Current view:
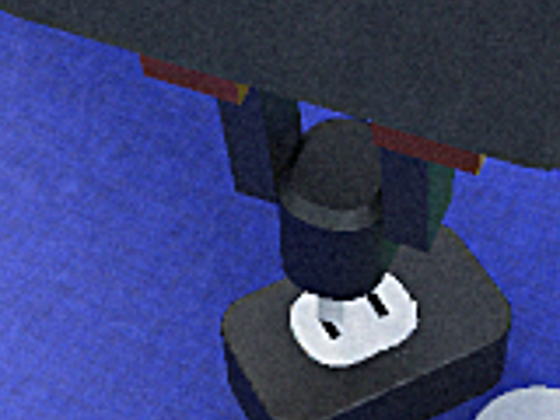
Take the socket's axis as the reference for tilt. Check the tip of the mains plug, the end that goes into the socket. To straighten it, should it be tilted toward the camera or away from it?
Toward the camera
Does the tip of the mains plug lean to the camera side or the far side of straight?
It leans to the far side, by 2°.
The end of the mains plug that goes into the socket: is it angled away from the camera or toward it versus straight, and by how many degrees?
Away from the camera, 2°
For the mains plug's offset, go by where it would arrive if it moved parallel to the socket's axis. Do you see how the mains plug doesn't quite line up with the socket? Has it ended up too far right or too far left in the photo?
It's ended up too far left.
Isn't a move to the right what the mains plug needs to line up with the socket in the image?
Yes
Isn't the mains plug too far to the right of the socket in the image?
No
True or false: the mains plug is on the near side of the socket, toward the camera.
False
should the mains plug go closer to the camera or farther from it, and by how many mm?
closer to the camera, 1.6 mm
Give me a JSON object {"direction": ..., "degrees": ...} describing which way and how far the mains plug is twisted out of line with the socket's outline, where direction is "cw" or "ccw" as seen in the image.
{"direction": "ccw", "degrees": 39}
